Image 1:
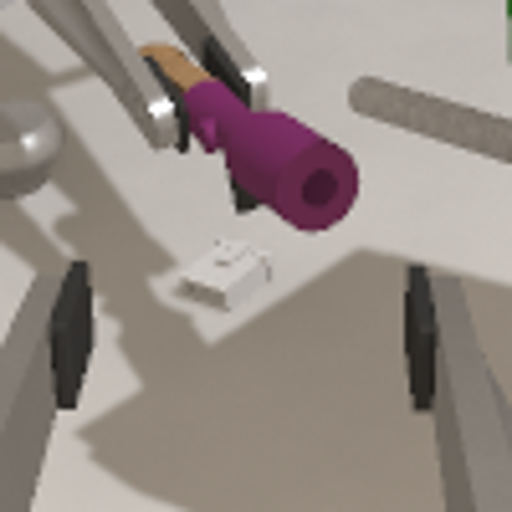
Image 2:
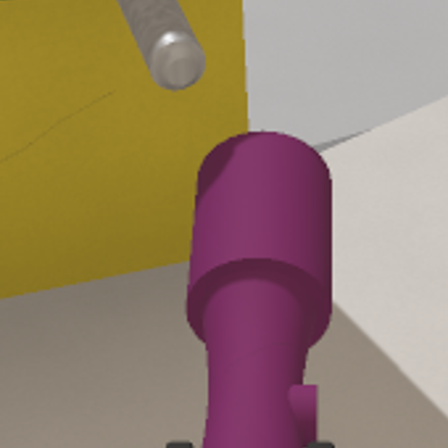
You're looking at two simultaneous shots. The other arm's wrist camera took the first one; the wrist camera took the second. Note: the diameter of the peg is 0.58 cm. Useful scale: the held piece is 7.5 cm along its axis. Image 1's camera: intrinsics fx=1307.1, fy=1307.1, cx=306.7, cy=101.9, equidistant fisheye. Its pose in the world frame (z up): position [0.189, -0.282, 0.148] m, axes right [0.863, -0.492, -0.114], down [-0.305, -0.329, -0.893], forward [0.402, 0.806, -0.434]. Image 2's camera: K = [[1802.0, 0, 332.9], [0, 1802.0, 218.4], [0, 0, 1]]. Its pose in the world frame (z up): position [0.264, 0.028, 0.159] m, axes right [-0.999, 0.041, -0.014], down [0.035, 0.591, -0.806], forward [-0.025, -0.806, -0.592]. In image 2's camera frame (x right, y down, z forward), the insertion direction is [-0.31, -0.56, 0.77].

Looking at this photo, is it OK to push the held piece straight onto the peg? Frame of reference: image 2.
No. Tilt the held piece's rear end 19° right, pivoting on its leading end. Shift the held piece 2.6 mm left and 15.4 mm to the near side. Then push it straight on.
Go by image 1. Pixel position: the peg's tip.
[355, 92]
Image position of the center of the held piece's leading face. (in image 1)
[319, 188]
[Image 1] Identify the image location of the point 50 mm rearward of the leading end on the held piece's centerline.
[197, 102]
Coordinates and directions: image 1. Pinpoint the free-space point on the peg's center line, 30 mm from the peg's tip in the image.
[222, 50]
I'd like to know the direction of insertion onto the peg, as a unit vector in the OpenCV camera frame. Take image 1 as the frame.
[0.70, 0.24, -0.67]
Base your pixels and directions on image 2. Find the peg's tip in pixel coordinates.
[181, 72]
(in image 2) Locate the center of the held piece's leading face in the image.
[264, 181]
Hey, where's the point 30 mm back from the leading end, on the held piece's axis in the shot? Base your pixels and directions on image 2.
[255, 390]
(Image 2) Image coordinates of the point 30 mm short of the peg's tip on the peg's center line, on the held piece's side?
[263, 241]
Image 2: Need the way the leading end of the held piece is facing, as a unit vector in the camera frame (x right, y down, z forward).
[0.00, -0.66, 0.75]
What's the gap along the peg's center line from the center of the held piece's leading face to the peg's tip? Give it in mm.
2.3 mm
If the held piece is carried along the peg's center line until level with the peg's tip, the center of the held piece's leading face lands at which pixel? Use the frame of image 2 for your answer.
[258, 170]
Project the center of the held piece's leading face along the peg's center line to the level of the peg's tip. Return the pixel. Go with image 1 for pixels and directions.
[330, 193]
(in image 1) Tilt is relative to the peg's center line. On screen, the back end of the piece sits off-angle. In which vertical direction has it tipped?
Up
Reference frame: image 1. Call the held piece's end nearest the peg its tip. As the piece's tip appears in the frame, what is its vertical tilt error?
Tip tilted down
